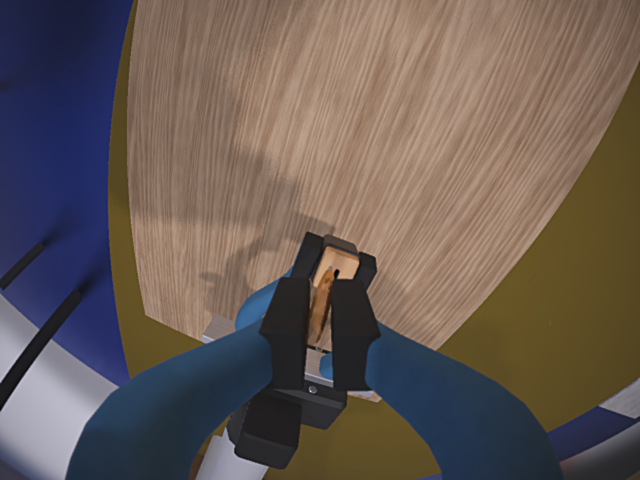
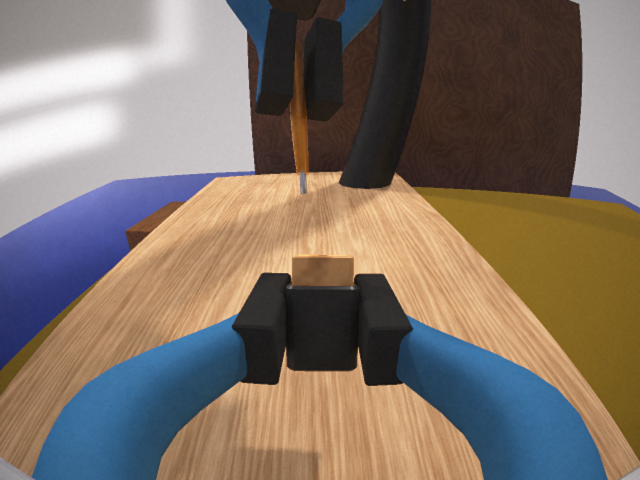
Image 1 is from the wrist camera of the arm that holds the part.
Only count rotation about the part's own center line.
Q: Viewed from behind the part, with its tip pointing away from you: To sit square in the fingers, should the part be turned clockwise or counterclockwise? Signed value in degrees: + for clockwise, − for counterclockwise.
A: -23
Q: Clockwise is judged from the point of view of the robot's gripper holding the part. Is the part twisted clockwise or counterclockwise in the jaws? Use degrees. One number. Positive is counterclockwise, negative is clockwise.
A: -23
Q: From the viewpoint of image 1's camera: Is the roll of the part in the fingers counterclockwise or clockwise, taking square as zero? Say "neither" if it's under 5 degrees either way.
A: clockwise
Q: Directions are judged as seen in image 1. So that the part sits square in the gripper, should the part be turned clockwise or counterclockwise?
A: counterclockwise
